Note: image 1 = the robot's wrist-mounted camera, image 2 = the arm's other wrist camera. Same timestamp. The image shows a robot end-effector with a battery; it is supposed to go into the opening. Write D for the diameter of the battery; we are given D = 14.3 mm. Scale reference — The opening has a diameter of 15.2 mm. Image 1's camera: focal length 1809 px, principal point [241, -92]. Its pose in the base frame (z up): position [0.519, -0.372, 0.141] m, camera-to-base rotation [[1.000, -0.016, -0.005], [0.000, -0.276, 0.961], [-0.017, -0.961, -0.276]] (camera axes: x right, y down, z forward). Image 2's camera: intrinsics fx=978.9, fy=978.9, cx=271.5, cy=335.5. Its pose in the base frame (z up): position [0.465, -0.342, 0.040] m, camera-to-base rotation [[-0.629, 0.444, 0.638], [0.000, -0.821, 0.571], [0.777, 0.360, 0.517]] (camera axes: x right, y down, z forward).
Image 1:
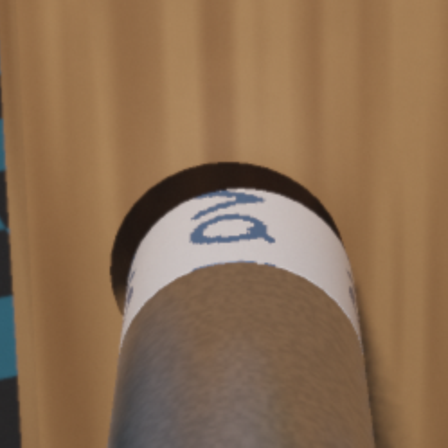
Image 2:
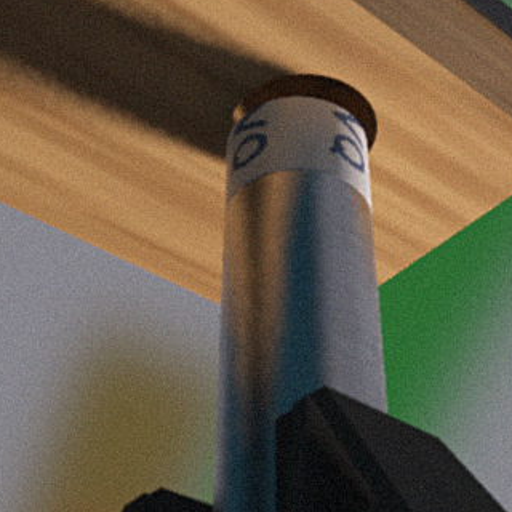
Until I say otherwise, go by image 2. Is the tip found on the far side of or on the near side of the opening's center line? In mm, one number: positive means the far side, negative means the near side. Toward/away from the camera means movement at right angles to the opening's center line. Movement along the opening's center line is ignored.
0.4
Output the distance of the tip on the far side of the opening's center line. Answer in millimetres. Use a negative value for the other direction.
0.4
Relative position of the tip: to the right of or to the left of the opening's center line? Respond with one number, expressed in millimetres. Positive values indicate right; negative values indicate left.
-0.8
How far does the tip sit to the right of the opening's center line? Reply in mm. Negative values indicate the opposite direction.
-0.8
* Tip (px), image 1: [241, 290]
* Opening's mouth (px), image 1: [228, 270]
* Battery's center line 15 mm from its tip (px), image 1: [241, 420]
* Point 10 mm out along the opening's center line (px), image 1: [227, 350]
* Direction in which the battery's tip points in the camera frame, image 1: [0.00, -0.28, 0.96]
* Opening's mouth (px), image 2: [303, 131]
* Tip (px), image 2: [296, 148]
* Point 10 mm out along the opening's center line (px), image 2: [305, 203]
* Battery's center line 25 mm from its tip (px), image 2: [300, 350]
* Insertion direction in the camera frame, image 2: [0.00, -0.82, 0.57]
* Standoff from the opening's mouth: 2.0 mm
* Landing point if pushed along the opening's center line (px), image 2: [296, 134]
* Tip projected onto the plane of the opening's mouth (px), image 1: [241, 275]
